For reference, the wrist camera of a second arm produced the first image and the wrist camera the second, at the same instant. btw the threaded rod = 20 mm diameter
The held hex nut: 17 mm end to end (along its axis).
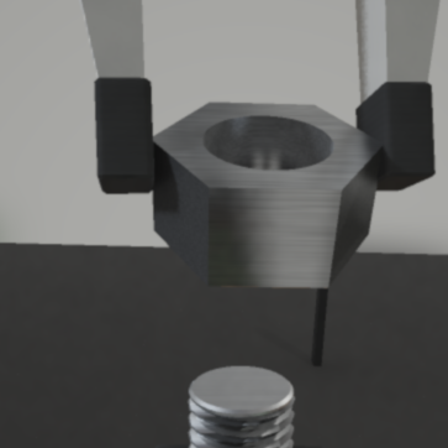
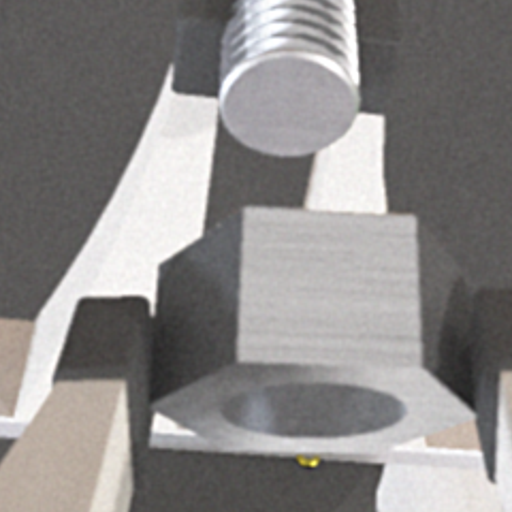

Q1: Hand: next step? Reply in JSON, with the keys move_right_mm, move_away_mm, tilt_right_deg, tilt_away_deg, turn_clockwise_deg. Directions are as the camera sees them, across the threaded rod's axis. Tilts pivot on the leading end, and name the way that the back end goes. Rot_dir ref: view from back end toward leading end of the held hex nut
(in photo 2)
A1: {"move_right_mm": -3.3, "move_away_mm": 0.0, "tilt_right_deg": 1, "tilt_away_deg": -18, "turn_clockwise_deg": 0}
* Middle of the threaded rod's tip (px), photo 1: (241, 386)
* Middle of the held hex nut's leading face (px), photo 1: (262, 233)
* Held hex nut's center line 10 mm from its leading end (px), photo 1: (265, 181)
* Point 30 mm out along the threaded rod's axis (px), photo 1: (242, 226)
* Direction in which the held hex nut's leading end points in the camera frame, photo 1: [-0.04, 0.81, 0.59]
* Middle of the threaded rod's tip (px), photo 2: (289, 107)
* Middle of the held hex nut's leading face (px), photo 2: (315, 268)
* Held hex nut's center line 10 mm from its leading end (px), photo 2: (314, 350)
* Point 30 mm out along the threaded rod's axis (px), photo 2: (286, 277)
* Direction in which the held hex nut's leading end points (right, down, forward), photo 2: [-0.01, -0.83, 0.56]
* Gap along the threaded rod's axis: 0.0286 m
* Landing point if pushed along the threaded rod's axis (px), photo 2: (313, 108)
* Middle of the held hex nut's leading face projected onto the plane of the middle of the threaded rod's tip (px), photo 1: (259, 385)
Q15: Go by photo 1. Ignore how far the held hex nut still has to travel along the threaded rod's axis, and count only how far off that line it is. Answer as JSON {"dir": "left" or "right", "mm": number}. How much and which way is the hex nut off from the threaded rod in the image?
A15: {"dir": "right", "mm": 3.3}
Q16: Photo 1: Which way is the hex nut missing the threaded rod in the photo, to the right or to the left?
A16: It's missing it to the right.
